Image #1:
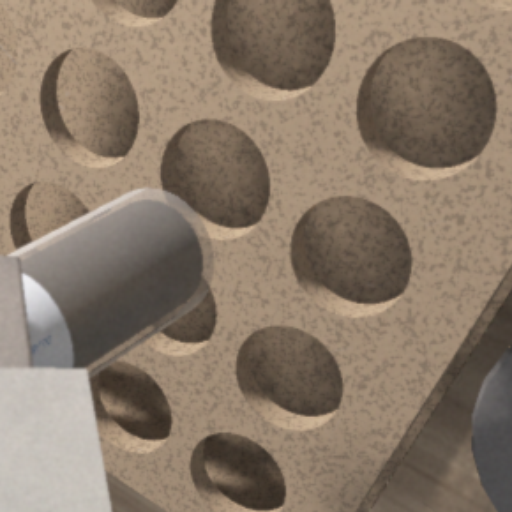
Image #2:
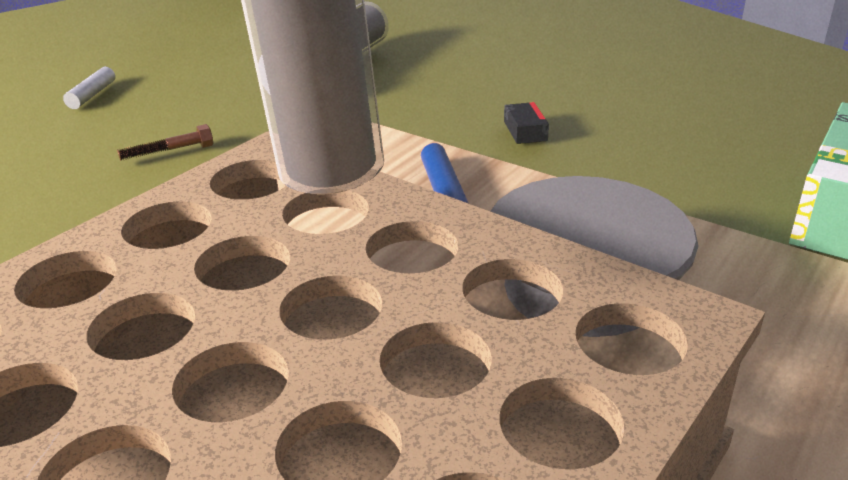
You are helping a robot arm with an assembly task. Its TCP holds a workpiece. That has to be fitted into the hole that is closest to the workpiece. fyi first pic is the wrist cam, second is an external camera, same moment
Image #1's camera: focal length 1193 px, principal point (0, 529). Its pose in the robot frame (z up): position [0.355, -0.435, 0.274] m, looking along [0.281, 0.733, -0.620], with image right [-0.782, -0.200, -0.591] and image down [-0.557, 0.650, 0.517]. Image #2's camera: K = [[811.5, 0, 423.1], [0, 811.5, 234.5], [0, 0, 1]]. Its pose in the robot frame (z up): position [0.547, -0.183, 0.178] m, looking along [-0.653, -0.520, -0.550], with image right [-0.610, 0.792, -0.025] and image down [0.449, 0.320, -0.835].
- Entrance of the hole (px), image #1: (213, 181)
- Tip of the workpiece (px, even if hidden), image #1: (159, 252)
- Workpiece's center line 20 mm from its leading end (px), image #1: (100, 287)
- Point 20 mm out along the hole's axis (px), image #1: (167, 213)
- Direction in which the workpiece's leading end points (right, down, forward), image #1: [0.62, -0.46, 0.63]
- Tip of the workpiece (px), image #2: (332, 169)
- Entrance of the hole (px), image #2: (330, 305)
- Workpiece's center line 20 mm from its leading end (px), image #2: (319, 92)
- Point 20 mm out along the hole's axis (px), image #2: (323, 241)
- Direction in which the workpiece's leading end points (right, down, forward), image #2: [0.08, 0.82, 0.56]
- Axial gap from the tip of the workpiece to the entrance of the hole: 36.1 mm
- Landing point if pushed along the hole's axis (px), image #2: (344, 289)
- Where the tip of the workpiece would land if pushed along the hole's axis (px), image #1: (245, 188)
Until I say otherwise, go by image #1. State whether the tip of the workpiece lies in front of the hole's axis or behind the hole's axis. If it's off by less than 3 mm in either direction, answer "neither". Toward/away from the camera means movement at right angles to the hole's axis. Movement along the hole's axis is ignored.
In front
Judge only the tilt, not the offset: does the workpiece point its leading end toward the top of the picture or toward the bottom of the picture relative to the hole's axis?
Down
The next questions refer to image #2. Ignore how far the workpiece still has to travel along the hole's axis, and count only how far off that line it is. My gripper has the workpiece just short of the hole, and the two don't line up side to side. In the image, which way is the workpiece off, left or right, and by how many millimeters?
Right, 3.8 mm
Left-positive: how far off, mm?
-3.8 mm
